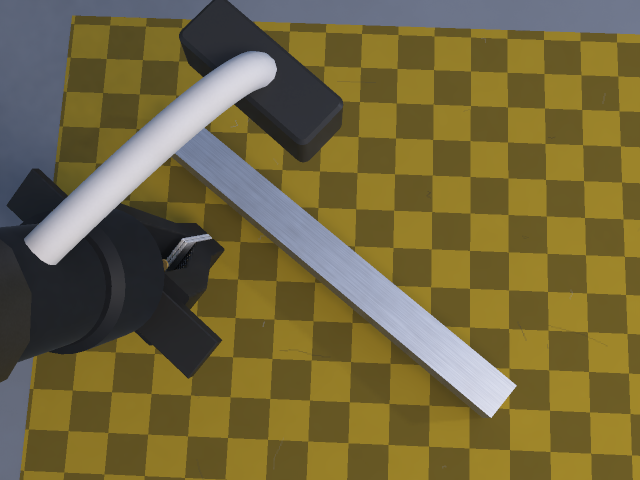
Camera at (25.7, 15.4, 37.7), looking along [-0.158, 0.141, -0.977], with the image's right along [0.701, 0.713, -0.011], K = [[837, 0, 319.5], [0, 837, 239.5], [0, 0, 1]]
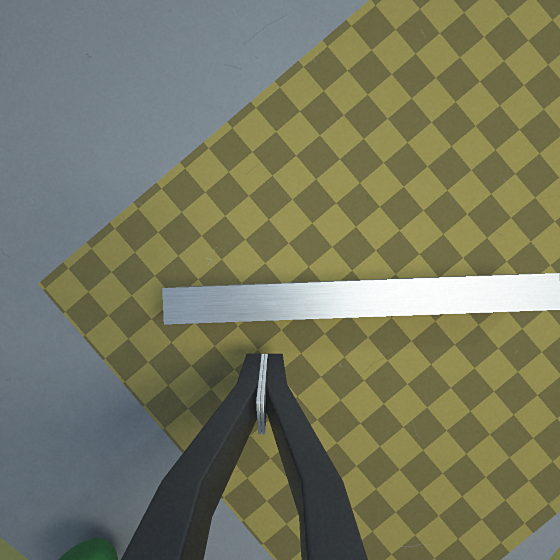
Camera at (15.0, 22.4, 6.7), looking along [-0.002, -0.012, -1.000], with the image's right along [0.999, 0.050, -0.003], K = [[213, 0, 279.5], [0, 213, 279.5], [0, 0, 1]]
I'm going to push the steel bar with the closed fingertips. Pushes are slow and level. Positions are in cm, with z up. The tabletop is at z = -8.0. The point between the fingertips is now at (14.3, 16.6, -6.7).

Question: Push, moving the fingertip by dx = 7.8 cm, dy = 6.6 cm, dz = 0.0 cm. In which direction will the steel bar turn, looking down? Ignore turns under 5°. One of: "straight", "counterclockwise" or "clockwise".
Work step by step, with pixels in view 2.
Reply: The push goes from (265, 368) to (394, 269).
In view 2, it goes mostly right.
The center of mass is at (353, 297).
The push's line passes through the center of mass.
Pushing right, through the center of mass, slides it with almost no turn.
Answer: straight

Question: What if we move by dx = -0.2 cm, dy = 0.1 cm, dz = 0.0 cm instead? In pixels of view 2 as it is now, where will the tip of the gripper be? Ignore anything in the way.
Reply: (261, 367)

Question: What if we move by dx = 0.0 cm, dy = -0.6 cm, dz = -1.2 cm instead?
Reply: (266, 369)

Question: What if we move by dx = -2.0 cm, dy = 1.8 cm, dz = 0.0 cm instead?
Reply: (234, 338)
